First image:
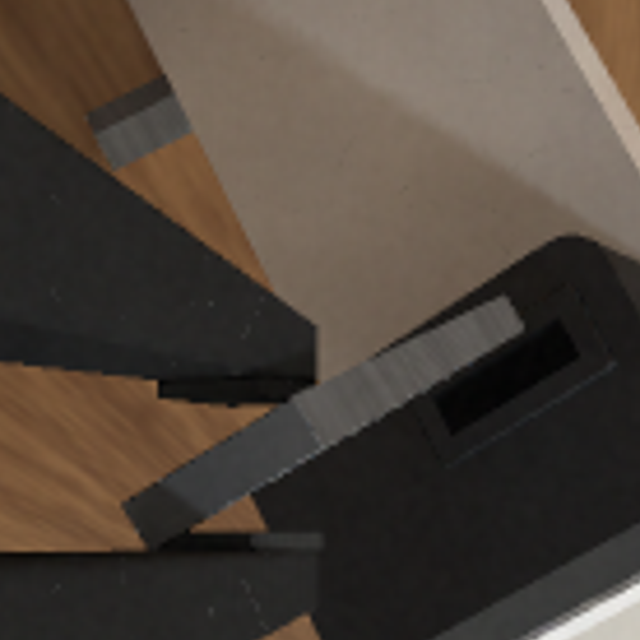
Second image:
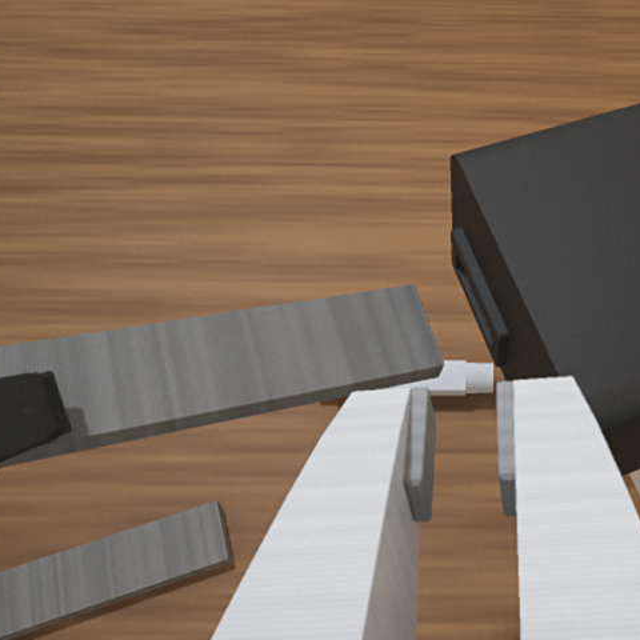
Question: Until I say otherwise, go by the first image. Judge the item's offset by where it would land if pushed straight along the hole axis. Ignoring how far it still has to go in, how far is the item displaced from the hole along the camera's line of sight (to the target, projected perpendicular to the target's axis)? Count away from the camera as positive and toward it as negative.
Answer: +4.3 mm
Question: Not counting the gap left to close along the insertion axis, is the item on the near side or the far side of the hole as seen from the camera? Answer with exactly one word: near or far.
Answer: far
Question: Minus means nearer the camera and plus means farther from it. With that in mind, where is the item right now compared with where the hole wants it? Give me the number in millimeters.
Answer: +4.3 mm
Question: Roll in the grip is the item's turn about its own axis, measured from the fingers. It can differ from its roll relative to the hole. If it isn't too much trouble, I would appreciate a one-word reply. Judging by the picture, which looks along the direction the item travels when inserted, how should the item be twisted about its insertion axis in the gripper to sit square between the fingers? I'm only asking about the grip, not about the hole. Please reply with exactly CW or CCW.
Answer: CW
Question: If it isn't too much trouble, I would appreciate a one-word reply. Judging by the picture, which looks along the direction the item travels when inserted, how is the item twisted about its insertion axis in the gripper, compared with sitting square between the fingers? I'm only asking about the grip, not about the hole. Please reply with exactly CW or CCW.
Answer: CCW
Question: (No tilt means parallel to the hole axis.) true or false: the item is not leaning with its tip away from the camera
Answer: false
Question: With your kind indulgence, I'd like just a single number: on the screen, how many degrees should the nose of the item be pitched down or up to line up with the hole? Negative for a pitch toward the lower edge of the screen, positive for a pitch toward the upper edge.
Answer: -10.9°
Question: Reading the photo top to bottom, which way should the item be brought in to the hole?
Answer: Toward the bottom
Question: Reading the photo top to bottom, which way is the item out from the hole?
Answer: Toward the top
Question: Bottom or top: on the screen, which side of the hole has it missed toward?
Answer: top
